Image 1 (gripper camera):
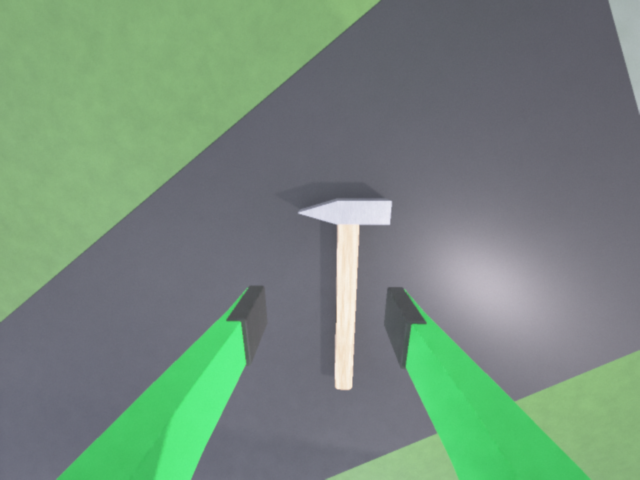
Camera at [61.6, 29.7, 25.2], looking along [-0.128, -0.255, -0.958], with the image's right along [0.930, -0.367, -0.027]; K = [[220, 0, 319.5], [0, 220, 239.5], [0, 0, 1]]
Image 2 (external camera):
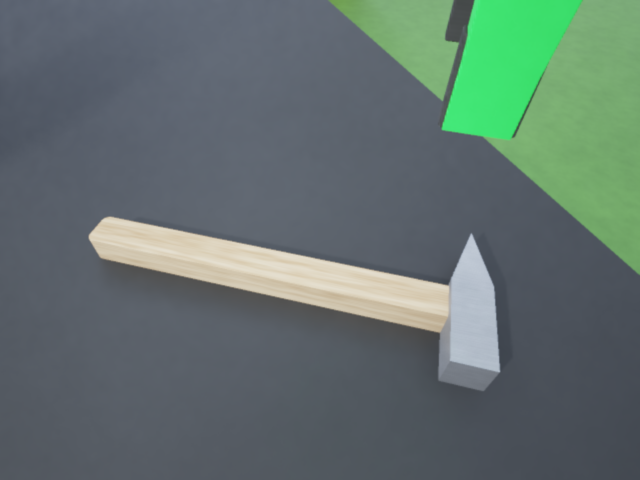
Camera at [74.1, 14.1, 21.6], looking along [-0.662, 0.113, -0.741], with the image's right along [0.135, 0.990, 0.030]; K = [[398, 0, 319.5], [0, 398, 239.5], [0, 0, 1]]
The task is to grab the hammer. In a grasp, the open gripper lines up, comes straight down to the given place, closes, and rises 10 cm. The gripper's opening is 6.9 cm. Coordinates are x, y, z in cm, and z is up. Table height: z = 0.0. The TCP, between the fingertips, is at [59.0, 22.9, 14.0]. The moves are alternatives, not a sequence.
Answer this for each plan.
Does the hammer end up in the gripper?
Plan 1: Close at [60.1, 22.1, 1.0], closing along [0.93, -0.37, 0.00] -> Yes
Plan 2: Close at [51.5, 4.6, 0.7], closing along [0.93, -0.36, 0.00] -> No
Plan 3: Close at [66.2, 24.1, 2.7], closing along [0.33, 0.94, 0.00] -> No
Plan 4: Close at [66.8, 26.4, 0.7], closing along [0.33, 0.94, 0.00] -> No
